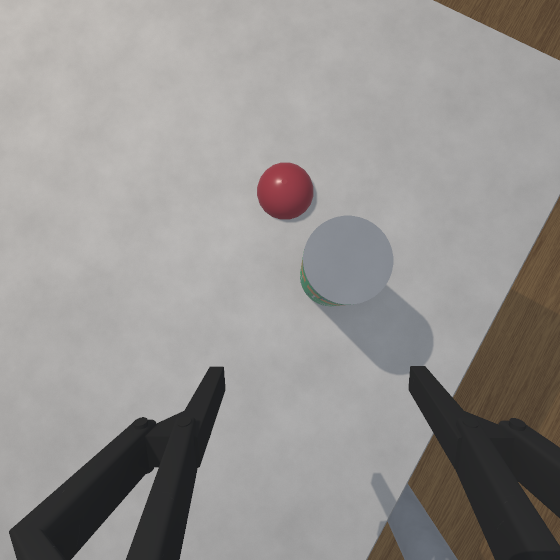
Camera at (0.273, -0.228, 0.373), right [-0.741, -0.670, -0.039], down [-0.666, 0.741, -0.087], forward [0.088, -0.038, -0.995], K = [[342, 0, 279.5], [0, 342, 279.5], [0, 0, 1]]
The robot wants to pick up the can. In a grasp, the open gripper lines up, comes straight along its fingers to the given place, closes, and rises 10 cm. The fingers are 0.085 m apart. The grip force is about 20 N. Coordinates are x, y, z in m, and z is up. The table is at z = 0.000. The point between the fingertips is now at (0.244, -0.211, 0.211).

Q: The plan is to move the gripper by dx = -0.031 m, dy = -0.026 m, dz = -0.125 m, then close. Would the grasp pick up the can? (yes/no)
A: no

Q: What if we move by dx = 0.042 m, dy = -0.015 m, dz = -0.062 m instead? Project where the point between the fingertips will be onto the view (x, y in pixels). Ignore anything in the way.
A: (276, 297)

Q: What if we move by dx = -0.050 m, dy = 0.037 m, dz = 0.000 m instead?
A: (344, 517)

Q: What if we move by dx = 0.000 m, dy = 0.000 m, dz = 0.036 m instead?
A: (323, 399)
